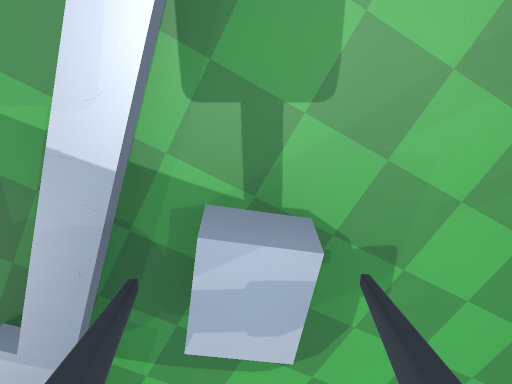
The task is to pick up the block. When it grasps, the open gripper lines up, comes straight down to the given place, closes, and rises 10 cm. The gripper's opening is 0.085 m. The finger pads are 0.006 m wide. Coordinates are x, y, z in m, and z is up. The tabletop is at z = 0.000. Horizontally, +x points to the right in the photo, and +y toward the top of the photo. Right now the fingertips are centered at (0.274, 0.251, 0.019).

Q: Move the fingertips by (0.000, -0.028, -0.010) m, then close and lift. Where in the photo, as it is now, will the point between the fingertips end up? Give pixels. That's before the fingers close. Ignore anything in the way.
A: (251, 317)

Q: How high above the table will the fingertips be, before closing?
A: 0.008 m

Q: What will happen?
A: It's held firmly, and lifts cleanly.

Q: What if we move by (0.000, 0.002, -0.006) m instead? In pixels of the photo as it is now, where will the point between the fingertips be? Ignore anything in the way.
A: (249, 268)

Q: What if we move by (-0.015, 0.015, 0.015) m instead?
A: (202, 275)

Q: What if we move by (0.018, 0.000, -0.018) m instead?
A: (291, 253)

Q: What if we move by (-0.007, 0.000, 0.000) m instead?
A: (230, 281)
